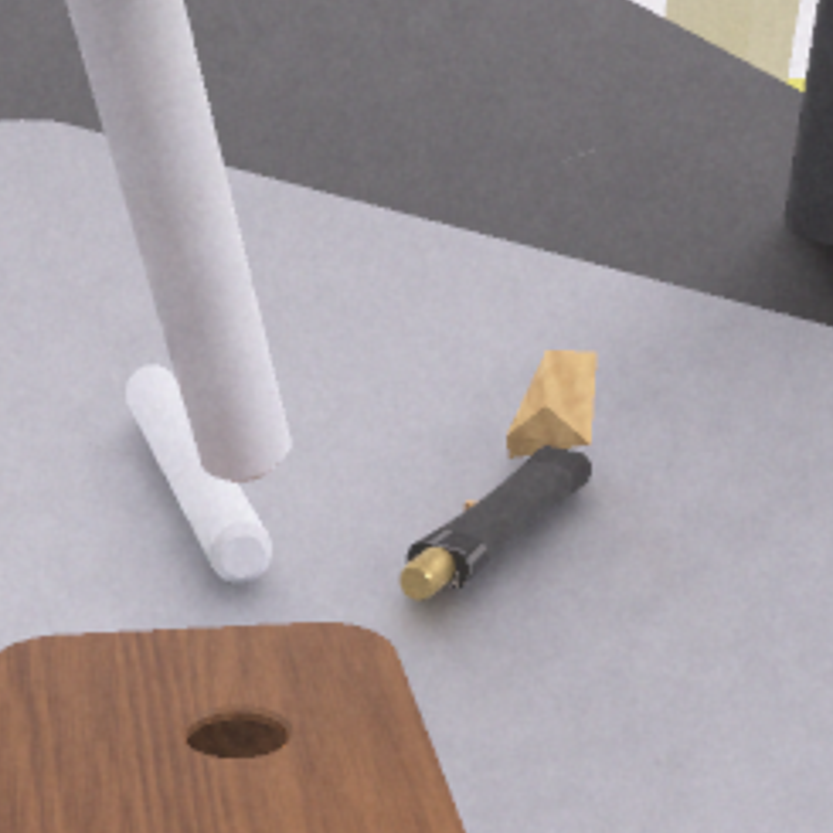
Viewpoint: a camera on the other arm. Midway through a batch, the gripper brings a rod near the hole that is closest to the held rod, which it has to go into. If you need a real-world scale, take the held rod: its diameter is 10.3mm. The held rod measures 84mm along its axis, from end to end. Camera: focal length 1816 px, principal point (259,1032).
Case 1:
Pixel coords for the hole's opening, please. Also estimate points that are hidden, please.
(237,731)
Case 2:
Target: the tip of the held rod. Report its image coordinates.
(248,463)
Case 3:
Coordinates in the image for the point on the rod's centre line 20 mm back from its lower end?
(205,300)
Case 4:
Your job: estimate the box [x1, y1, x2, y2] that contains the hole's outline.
[185, 707, 288, 756]
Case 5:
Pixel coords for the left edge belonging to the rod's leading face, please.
(218,469)
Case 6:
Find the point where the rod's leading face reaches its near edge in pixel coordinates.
(250,481)
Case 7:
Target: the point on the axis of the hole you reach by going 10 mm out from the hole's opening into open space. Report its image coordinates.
(236,654)
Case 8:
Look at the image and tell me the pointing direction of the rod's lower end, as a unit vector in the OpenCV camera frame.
[0.22, 0.61, 0.76]
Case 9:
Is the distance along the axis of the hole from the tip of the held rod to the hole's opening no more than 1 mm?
no
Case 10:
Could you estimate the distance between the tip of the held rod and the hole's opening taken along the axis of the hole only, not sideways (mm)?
29.8
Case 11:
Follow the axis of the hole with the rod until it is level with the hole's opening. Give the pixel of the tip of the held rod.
(250,703)
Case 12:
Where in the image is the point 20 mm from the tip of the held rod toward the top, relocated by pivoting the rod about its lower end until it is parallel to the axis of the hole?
(247,276)
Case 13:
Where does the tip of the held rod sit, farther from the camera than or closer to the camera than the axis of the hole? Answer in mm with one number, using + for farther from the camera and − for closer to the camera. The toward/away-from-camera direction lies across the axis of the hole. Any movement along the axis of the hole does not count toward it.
+7.2
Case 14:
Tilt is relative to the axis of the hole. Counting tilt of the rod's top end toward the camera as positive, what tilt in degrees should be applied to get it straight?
-14°
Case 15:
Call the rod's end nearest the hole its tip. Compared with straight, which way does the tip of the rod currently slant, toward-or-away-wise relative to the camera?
Away from the camera
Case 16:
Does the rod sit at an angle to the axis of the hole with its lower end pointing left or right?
right
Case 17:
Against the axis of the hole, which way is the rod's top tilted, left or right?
left
